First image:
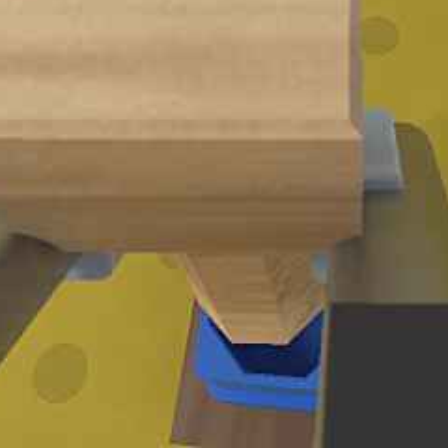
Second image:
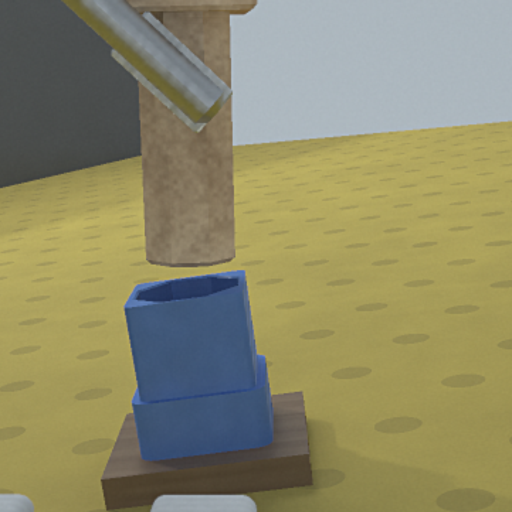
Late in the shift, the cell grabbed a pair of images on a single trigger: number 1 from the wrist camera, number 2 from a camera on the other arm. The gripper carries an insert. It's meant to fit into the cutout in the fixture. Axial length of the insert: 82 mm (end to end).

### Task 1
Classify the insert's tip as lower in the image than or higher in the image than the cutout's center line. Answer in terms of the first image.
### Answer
Higher
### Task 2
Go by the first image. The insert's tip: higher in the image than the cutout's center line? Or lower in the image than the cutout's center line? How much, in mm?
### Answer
Higher, 1.9 mm
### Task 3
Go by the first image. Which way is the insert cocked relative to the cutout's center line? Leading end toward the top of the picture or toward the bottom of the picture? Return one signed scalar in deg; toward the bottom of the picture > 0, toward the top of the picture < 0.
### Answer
7
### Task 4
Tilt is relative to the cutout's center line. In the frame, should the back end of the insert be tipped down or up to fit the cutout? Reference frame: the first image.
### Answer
down
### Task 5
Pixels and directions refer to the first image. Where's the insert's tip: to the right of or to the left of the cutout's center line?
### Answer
Left
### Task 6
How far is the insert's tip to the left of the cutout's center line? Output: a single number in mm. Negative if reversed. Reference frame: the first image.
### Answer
2.6
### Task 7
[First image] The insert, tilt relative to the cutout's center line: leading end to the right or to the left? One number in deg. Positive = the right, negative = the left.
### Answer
-1
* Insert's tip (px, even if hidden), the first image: (265, 279)
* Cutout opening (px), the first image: (283, 297)
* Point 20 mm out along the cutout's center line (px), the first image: (271, 274)
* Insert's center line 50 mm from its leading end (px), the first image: (223, 139)
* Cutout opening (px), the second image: (186, 288)
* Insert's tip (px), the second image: (190, 260)
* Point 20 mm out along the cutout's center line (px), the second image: (173, 204)
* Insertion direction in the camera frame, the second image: [0.14, 0.96, 0.24]
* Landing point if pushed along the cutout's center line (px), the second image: (194, 284)
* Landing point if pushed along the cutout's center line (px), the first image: (269, 285)
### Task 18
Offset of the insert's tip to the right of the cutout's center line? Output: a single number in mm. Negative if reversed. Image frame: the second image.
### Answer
2.0
